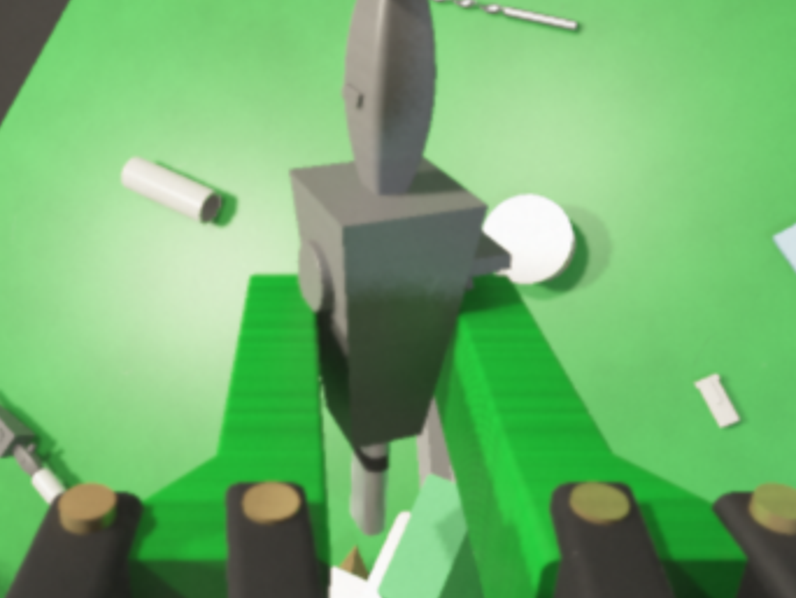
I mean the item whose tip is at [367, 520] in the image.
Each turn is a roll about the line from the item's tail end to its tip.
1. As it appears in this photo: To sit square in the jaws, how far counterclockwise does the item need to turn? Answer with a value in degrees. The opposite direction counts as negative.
-18
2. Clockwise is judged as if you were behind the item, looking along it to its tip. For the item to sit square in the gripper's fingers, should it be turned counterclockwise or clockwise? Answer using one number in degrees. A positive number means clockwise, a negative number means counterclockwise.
18
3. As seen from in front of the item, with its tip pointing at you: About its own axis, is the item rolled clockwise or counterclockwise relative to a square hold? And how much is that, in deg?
clockwise, 18°
